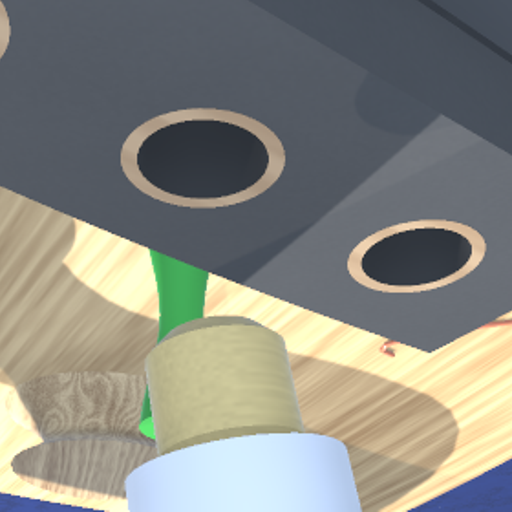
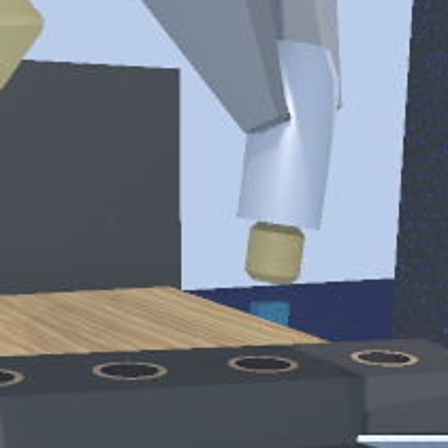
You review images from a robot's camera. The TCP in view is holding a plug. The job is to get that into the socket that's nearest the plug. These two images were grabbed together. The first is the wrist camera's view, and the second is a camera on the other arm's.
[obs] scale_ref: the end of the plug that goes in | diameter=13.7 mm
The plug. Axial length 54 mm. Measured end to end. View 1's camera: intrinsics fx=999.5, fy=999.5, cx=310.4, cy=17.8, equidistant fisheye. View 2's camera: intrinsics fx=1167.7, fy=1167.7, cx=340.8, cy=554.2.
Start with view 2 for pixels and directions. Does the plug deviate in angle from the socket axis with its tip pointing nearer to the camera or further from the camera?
Nearer

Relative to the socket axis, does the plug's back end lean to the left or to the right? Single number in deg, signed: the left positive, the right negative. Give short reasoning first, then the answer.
Tip at (271, 282)
50 mm back along its center line: (299, 66)
If it were straight, that would be at (276, 62)
The difference has a component of 22.5 px to the right
At about 4.3 px/mm, that's 22.5 / 4.3 = 5.2 mm
Its back end leans asin(5.2 / 50) = 6° that way, so its tip points to the left
Final answer: -6
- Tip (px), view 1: (212, 337)
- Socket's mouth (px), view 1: (202, 161)
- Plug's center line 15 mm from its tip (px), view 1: (238, 482)
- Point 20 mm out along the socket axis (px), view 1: (204, 325)
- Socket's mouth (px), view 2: (262, 364)
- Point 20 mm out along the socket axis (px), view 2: (264, 284)
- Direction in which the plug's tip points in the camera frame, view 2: [-0.15, 0.95, 0.27]
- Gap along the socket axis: 20.6 mm
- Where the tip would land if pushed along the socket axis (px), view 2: (268, 364)
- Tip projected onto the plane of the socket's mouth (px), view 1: (209, 168)

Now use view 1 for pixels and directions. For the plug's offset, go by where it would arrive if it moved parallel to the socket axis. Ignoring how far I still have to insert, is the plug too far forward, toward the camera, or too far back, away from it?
It's too far back.

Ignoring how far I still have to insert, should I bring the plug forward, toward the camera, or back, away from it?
I should bring it forward.

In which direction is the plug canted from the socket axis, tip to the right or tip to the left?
Left

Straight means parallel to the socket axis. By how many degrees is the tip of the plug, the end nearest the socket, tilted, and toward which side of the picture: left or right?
8° to the left
